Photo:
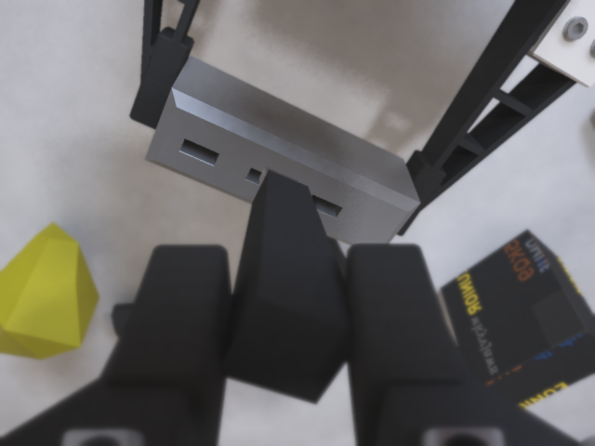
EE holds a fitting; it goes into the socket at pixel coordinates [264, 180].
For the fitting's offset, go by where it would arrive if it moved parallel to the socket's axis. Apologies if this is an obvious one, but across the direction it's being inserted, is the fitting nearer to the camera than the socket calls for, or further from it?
nearer
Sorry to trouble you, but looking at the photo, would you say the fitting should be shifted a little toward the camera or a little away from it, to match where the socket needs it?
away
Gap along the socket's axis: 10 mm
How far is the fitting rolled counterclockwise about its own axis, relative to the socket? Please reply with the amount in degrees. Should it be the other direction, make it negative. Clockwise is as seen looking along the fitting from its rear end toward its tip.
1
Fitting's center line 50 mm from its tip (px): (289, 352)
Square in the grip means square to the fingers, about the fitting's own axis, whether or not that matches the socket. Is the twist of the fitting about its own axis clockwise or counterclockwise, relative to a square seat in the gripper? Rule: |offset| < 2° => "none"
Clockwise
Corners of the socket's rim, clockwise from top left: (251, 167), (283, 182), (277, 192), (245, 179)
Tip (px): (279, 178)
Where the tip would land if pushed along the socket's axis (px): (280, 156)
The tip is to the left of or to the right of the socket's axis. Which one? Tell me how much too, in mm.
Right, 3 mm
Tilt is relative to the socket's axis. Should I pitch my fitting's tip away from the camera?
No.
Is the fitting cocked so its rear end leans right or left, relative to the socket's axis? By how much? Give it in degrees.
Right, 2°
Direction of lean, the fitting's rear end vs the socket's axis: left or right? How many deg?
Right, 2°
